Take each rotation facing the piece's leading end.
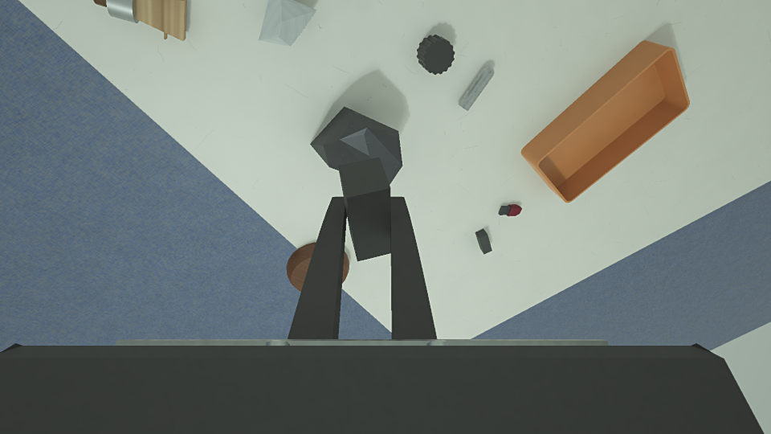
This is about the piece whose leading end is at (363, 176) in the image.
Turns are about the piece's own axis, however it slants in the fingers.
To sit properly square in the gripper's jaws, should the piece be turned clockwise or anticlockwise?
clockwise
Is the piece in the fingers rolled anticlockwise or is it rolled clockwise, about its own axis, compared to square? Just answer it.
anticlockwise
